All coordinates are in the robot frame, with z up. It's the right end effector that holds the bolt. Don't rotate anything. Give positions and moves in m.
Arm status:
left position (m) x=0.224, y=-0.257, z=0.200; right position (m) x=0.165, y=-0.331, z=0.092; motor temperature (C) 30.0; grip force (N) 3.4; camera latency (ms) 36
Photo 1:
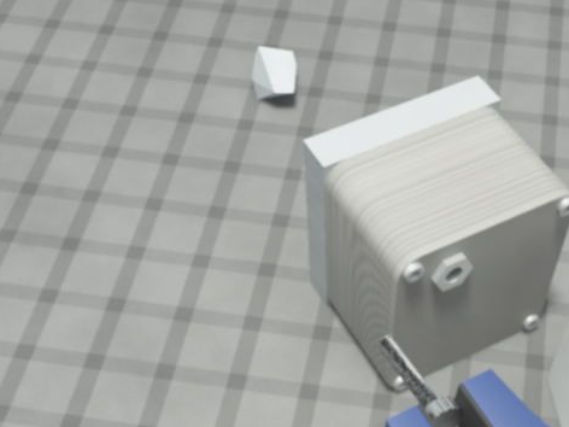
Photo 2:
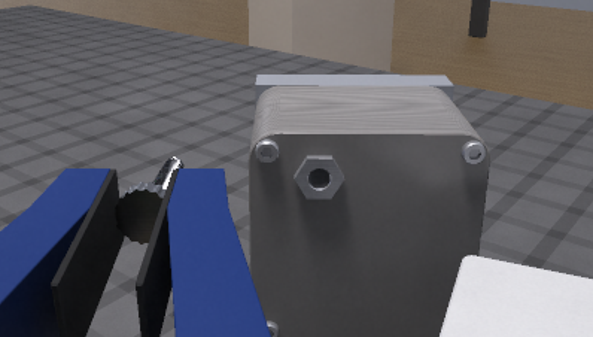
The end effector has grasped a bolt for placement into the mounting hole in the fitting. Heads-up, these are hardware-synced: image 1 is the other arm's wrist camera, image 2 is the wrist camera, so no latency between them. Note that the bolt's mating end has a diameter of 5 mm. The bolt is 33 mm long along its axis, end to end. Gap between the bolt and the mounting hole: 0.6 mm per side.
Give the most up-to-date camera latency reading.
36 ms
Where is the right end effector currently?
x=0.165, y=-0.331, z=0.092
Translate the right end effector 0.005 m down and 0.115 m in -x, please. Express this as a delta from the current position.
x=-0.115, y=0.000, z=-0.005
